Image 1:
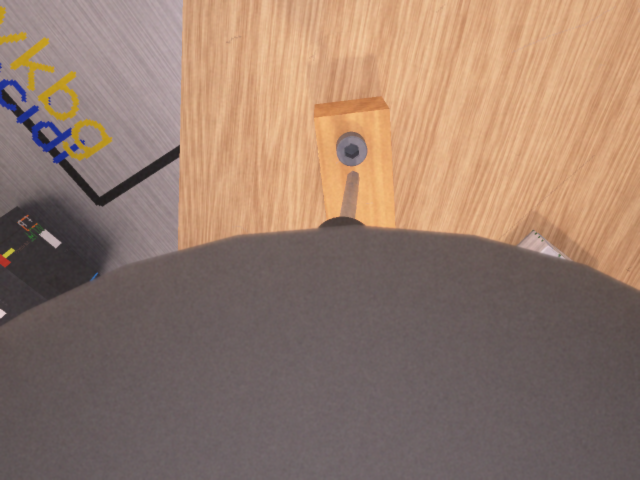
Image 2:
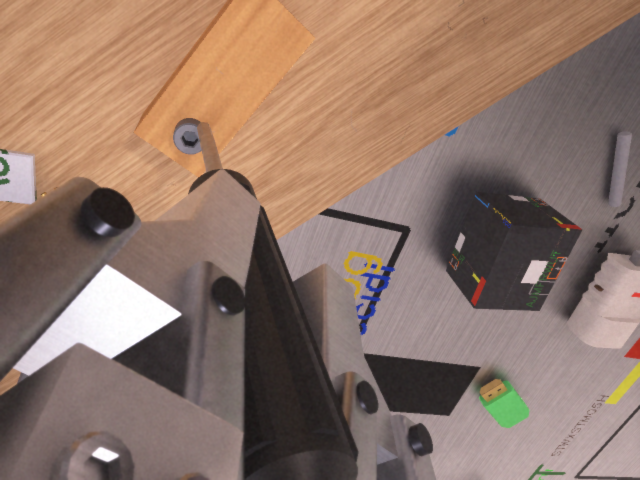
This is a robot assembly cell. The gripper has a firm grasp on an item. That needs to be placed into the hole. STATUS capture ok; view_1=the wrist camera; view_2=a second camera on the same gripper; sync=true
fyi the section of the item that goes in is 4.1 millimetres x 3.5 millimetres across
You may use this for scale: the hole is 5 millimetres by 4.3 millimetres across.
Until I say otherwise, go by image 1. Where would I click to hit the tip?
[353, 176]
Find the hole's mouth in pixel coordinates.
[352, 151]
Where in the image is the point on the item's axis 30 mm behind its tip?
[347, 218]
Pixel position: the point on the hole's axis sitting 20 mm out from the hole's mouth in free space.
[356, 172]
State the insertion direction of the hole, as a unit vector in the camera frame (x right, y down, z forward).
[0.00, -0.46, 0.89]
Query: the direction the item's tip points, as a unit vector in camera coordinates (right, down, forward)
[0.12, -0.49, 0.86]
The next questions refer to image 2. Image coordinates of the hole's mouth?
[189, 139]
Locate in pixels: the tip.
[203, 127]
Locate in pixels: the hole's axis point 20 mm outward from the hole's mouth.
[186, 163]
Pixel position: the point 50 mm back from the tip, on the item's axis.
[225, 214]
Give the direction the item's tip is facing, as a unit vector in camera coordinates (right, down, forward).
[-0.29, -0.55, 0.78]
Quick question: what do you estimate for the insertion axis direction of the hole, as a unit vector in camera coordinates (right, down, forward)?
[-0.19, -0.51, 0.84]
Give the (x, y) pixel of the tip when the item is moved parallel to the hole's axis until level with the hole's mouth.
[204, 123]
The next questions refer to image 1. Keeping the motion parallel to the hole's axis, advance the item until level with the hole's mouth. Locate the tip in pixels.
[352, 172]
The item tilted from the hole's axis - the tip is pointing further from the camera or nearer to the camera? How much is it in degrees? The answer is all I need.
0 degrees
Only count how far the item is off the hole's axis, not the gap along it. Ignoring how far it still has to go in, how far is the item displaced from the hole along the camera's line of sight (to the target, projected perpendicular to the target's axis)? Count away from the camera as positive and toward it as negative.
+6.6 mm
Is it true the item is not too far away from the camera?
No
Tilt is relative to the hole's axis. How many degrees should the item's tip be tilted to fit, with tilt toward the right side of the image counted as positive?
-7°
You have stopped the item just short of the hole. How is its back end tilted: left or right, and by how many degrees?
Left, 7°
